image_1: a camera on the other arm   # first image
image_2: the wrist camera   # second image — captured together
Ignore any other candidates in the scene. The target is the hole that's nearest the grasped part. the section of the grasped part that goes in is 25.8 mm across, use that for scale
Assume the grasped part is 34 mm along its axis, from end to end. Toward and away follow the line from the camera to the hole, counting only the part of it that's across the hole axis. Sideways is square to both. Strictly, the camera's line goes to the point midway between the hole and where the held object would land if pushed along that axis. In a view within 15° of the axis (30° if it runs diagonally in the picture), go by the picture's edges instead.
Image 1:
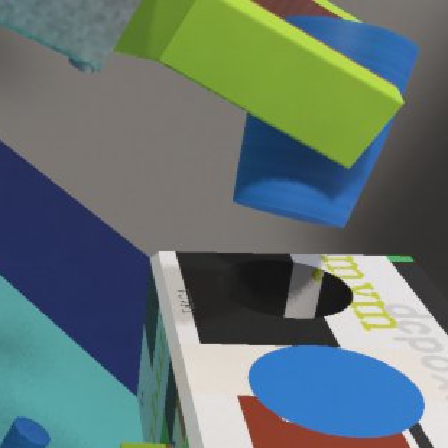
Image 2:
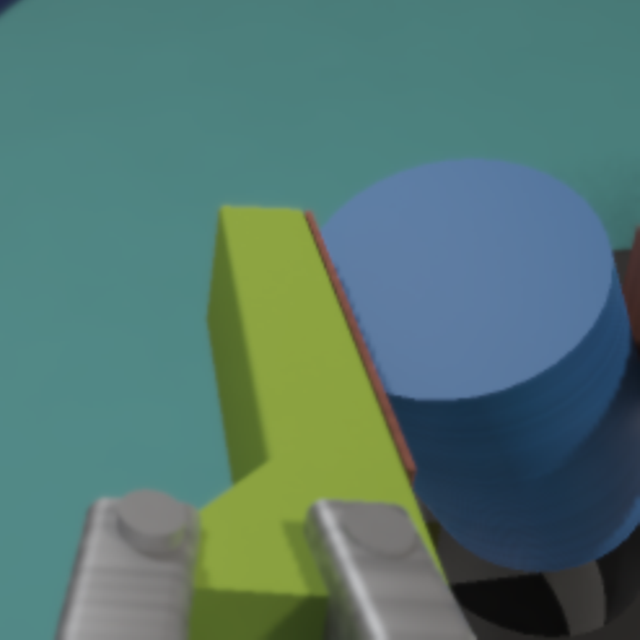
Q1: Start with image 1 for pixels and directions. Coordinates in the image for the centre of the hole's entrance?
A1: [284, 287]
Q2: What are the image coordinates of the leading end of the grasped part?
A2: [287, 214]
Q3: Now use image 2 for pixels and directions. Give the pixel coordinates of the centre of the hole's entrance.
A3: [521, 516]
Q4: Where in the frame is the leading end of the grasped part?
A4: [534, 474]
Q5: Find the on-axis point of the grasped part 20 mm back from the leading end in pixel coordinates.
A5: [485, 359]
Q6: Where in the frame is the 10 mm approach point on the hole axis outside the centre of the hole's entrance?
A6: [543, 478]
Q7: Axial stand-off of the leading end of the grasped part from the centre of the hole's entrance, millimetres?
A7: 14.7 mm
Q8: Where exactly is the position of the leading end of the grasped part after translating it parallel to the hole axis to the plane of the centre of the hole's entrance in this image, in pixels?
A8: [502, 530]
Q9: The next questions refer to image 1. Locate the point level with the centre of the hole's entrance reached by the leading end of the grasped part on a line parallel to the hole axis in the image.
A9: [275, 281]
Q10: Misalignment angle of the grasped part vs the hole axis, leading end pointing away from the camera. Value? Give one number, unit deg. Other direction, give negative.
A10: -25
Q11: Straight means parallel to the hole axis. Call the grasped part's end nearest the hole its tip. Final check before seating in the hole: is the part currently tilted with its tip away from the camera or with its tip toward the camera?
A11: It is tilted with its tip 25° toward the camera.
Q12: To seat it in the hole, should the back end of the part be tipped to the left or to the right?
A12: left
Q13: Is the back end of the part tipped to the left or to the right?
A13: right
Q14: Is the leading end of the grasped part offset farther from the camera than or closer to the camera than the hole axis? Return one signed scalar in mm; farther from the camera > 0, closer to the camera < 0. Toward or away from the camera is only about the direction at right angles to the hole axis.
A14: 2.1
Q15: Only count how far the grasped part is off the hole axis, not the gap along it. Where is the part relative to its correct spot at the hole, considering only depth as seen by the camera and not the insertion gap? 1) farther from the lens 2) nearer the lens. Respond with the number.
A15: 1
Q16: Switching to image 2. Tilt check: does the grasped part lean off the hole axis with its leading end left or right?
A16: right
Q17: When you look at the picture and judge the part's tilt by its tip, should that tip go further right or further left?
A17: The tip should go further left.
